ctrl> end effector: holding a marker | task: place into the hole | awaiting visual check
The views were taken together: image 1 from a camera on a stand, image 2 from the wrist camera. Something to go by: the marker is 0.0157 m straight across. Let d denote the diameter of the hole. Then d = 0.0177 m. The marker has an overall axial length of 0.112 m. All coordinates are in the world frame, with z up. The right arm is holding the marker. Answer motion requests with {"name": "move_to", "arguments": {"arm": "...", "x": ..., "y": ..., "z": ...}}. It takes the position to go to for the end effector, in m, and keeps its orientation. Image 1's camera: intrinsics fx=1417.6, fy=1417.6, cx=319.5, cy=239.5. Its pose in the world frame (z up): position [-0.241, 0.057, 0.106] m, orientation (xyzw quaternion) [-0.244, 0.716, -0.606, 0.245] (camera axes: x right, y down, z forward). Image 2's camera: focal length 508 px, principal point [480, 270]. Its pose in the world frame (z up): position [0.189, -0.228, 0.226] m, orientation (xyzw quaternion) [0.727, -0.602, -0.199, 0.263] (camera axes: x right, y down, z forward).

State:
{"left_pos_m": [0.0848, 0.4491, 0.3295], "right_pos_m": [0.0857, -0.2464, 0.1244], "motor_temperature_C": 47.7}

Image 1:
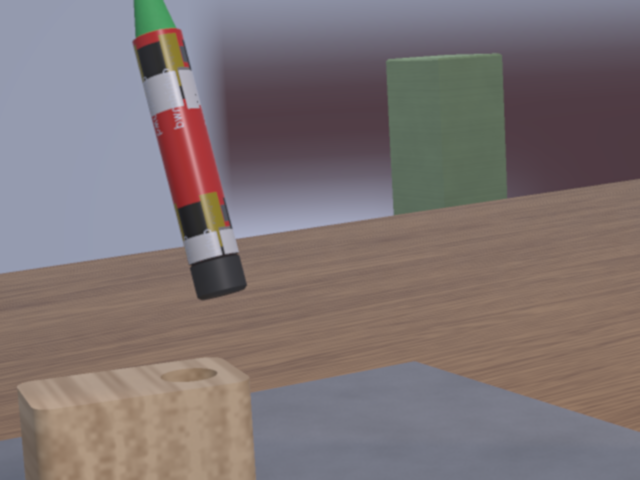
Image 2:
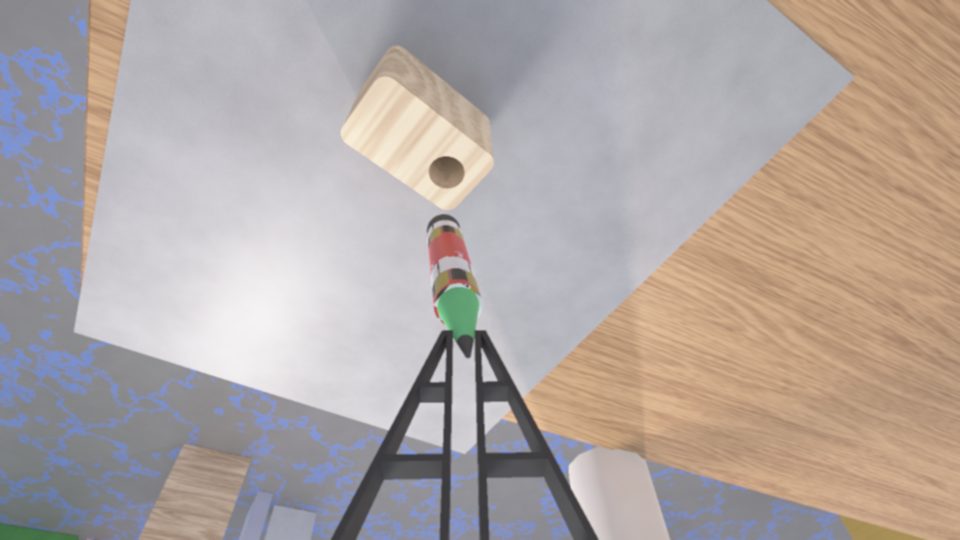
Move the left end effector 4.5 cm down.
{"name": "move_to", "arguments": {"arm": "left", "x": 0.0848, "y": 0.4491, "z": 0.2845}}

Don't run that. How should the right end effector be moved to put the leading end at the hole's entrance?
{"name": "move_to", "arguments": {"arm": "right", "x": 0.1013, "y": -0.2448, "z": 0.0981}}
